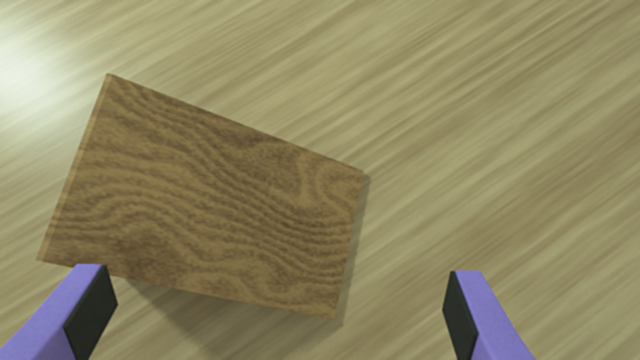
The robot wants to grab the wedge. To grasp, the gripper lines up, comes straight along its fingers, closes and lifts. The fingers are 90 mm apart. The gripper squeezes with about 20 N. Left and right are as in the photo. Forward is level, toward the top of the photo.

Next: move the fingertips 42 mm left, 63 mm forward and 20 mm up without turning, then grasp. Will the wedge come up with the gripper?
No.

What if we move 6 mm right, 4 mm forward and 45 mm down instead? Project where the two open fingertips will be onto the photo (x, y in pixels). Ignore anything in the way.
[185, 275] and [426, 279]
